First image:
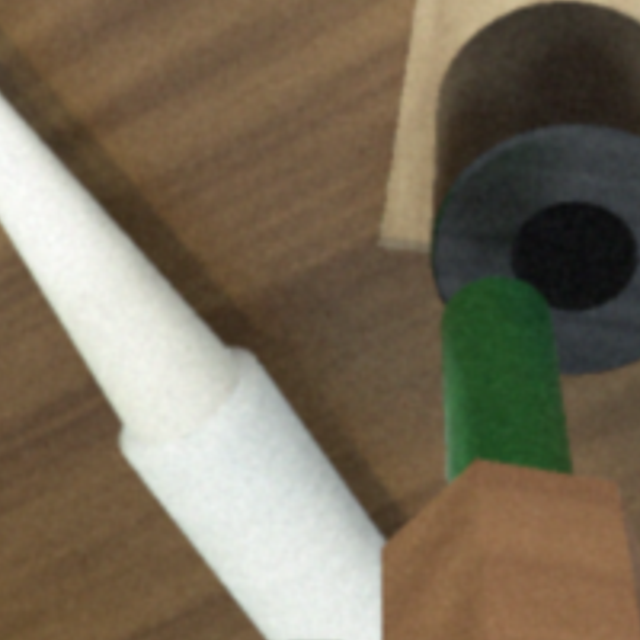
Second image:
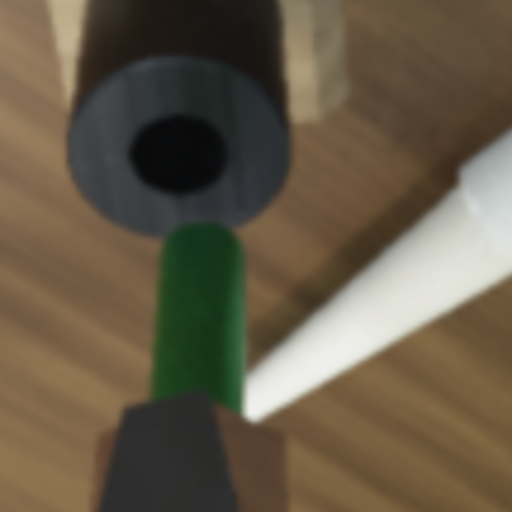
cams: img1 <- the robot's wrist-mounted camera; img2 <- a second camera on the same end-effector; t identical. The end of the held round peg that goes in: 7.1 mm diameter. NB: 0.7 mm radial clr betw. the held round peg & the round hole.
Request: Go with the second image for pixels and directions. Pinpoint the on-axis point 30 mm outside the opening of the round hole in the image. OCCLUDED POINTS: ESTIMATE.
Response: (171, 409)
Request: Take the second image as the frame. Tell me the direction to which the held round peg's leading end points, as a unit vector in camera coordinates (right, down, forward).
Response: [0.06, -0.54, 0.84]
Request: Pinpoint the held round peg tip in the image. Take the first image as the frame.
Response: (496, 325)
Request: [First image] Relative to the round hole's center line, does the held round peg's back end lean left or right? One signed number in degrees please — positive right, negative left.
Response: 2
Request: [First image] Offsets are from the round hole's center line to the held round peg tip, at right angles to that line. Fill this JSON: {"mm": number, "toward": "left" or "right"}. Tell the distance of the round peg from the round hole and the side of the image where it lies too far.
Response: {"mm": 5.3, "toward": "left"}
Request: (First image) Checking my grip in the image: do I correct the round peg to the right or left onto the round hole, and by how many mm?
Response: Right, 5.3 mm
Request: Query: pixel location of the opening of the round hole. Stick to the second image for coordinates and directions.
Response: (178, 155)
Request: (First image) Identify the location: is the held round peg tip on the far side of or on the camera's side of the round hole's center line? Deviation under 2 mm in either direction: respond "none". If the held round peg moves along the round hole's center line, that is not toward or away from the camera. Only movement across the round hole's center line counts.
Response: none
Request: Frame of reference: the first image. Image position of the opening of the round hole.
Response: (574, 257)
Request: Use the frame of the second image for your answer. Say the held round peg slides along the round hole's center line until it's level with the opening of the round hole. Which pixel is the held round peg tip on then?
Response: (203, 201)
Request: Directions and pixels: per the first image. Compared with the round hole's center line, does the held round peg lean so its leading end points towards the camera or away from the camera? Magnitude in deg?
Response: 0°
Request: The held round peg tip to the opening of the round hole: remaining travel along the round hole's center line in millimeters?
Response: 7.4 mm
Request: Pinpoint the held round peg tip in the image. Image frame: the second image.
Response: (202, 256)
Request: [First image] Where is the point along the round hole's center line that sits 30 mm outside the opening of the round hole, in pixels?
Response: (597, 537)
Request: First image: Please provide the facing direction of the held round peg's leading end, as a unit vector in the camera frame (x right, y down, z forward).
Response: [-0.01, -0.44, 0.90]
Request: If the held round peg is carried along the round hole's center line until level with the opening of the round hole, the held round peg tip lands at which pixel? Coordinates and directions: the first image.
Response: (495, 266)
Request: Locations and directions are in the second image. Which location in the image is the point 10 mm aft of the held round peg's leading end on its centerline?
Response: (199, 335)
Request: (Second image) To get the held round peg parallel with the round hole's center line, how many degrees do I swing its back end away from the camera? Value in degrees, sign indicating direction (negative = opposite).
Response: 2
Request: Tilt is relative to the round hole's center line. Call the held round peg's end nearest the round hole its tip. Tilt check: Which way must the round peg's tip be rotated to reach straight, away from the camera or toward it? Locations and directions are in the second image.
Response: The tip must be rotated 2° toward the camera.
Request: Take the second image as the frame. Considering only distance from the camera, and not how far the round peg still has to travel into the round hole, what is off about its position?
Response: It is too far from the camera
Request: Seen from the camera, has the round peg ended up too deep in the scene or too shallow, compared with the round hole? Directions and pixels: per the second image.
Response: Too deep
